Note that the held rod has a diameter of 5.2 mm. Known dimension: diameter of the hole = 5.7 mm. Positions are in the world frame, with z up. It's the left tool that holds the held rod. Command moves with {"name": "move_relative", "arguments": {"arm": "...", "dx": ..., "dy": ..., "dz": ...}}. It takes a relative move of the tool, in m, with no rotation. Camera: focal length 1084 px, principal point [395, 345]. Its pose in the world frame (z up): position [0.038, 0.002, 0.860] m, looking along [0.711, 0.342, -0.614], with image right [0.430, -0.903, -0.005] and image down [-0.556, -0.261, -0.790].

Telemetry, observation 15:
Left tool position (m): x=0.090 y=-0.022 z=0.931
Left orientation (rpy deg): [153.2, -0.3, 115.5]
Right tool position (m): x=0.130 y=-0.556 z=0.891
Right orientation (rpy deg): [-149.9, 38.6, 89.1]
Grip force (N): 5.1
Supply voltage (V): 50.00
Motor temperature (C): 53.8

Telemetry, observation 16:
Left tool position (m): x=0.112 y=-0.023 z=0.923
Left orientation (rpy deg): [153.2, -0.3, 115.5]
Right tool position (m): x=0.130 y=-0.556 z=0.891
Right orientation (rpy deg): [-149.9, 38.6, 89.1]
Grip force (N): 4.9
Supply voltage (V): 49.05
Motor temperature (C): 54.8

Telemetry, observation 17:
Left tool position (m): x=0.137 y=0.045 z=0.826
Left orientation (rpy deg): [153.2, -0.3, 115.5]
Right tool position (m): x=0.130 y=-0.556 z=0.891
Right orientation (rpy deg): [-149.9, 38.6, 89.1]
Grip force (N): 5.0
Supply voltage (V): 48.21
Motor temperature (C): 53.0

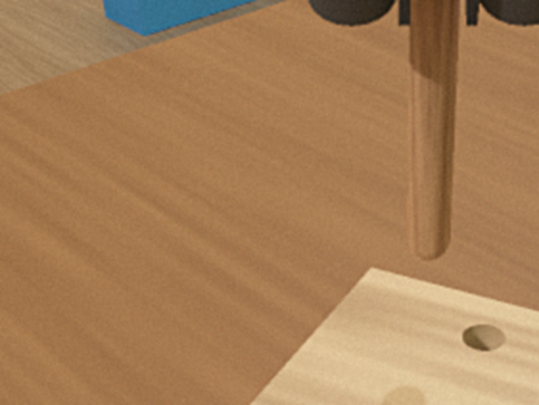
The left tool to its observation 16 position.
{"name": "move_relative", "arguments": {"arm": "left", "dx": -0.025, "dy": -0.068, "dz": 0.097}}
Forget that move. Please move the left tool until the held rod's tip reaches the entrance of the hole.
{"name": "move_relative", "arguments": {"arm": "left", "dx": 0.005, "dy": -0.006, "dz": -0.014}}
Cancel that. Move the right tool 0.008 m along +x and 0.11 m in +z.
{"name": "move_relative", "arguments": {"arm": "right", "dx": 0.008, "dy": 0.000, "dz": 0.110}}
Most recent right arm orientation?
[-149.9, 38.6, 89.1]
